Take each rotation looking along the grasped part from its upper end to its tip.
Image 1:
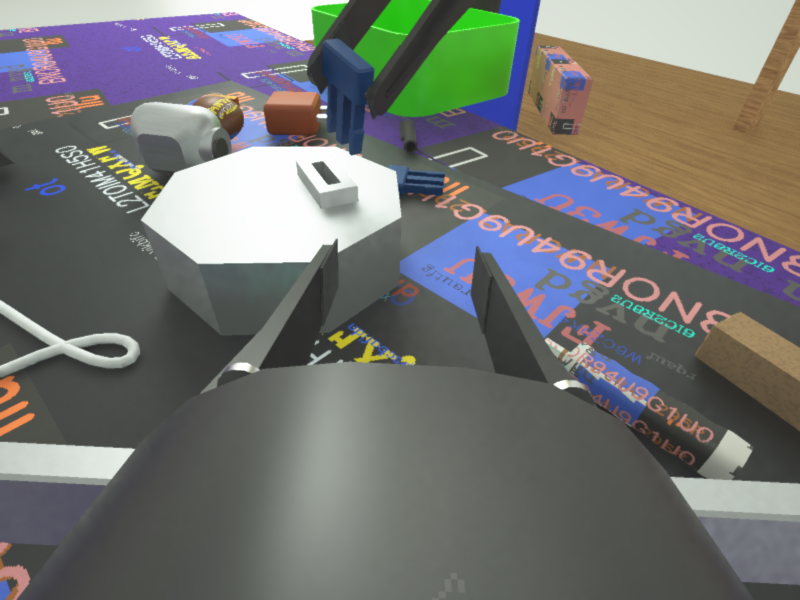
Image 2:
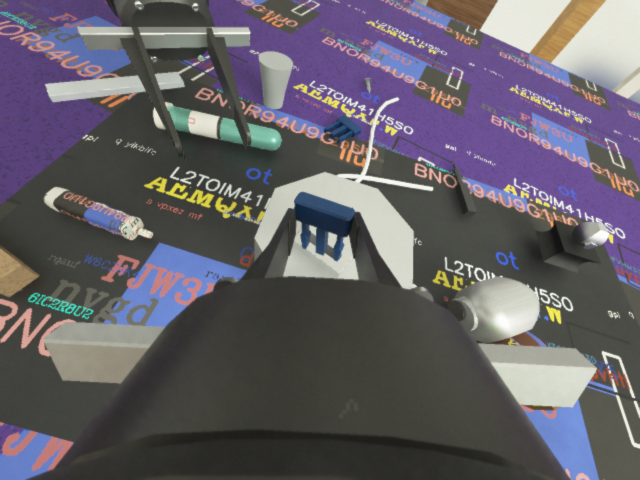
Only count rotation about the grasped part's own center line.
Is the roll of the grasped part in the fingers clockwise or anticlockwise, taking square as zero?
Clockwise

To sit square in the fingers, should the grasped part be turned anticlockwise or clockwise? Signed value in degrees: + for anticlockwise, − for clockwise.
21
